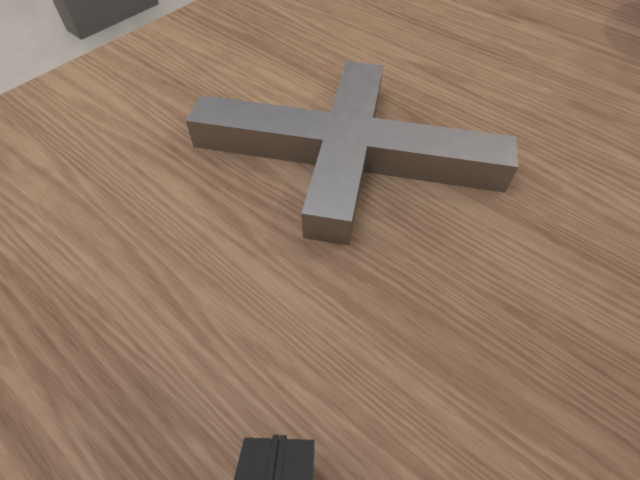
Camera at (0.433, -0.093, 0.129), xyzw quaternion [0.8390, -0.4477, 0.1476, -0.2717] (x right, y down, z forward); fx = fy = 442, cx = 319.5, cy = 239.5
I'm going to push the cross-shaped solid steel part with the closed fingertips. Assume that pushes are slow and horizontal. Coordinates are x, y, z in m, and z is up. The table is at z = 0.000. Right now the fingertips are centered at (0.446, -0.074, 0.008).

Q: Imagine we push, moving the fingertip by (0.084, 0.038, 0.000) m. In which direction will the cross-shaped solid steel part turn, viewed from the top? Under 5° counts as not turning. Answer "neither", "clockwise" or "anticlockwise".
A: neither

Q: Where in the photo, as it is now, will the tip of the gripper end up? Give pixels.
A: (333, 185)

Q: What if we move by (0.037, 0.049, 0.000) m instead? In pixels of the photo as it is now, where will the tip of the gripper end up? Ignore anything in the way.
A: (227, 261)

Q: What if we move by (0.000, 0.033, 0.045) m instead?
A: (126, 306)
